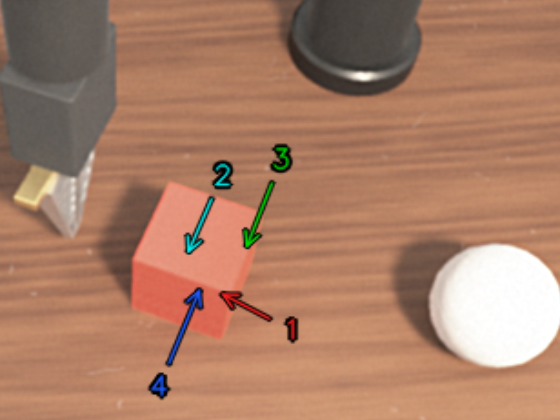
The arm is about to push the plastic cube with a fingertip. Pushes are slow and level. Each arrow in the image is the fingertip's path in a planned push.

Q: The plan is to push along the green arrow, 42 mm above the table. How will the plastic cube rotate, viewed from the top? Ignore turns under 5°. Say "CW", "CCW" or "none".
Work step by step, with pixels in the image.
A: The push goes from (272, 182) to (246, 246).
In the image, it goes mostly down.
The center of mass is at (195, 261). Projected to the push's height, it's at (197, 247).
The push's line passes right of the center of mass.
Pushing down, right of the center of mass, turns it clockwise.
Answer: CW
